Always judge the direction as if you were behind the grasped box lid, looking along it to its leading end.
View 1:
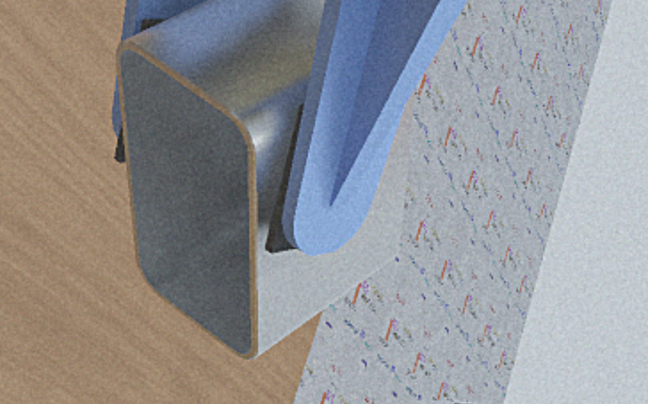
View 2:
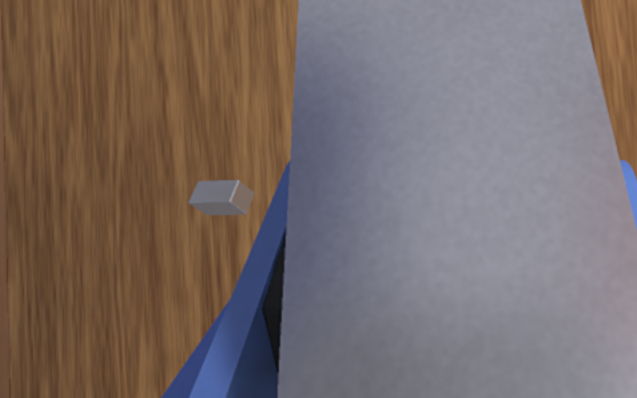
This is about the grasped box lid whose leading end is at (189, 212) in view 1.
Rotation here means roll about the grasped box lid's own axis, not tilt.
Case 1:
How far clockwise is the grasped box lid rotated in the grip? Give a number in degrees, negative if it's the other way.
-8
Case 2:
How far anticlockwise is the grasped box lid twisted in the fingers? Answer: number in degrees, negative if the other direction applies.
8
